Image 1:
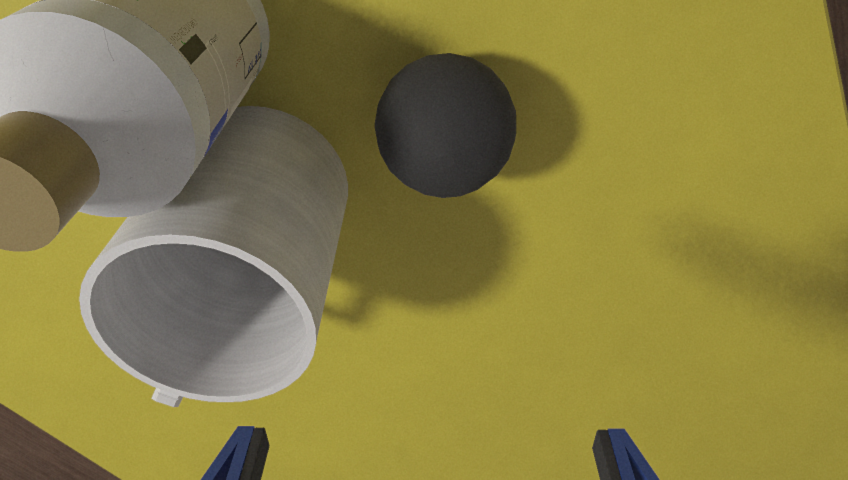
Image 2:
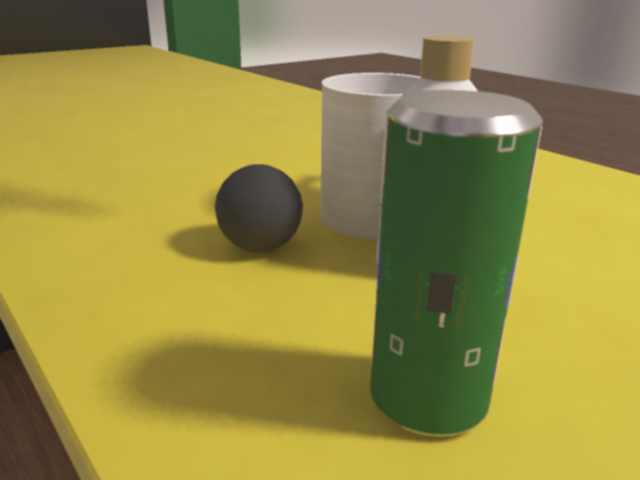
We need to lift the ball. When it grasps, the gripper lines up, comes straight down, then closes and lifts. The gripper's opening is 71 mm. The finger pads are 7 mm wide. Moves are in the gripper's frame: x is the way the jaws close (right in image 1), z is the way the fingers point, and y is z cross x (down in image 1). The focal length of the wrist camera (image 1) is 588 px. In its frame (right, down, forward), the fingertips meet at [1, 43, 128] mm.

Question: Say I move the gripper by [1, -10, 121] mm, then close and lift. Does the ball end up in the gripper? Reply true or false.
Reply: false

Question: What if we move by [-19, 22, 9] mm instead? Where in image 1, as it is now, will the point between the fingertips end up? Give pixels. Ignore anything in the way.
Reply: [357, 457]

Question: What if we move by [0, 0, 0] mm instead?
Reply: [430, 436]

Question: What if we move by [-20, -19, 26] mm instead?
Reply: [343, 292]
